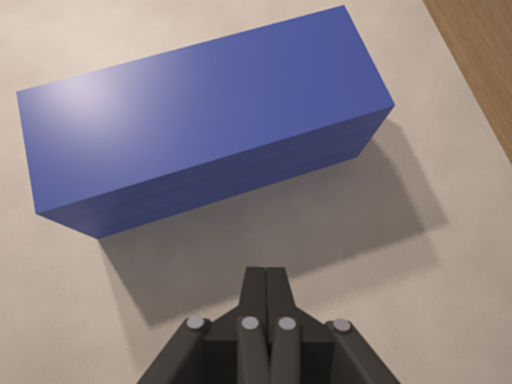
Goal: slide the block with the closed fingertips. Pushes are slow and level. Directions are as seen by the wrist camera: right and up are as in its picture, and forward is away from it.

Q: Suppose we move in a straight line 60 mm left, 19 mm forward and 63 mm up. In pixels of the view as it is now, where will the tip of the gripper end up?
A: (122, 130)

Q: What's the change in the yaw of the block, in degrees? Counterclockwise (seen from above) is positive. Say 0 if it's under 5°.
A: -27

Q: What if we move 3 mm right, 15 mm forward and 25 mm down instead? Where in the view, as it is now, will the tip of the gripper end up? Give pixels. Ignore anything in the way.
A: (271, 343)

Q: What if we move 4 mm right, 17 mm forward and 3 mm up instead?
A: (273, 274)

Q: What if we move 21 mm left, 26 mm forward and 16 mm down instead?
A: (216, 312)

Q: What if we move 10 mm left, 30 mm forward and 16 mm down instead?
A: (241, 309)

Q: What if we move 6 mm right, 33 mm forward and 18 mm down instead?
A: (275, 310)

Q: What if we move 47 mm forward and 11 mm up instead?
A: (262, 244)

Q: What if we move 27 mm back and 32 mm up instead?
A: (266, 211)
